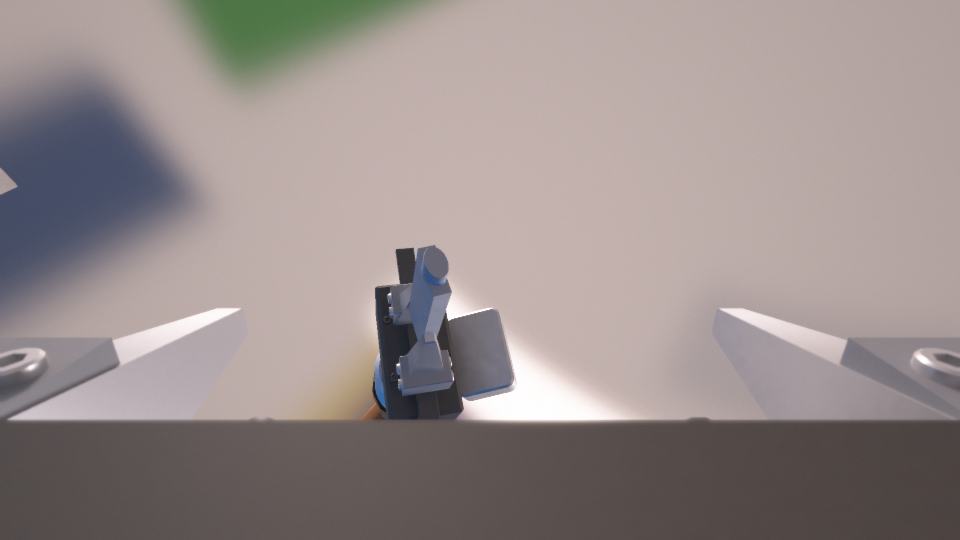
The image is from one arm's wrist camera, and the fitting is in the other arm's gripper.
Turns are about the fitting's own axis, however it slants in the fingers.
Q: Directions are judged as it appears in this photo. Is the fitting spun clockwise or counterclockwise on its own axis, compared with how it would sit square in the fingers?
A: Counterclockwise

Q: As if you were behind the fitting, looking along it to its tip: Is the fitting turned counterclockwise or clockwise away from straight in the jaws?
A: Clockwise
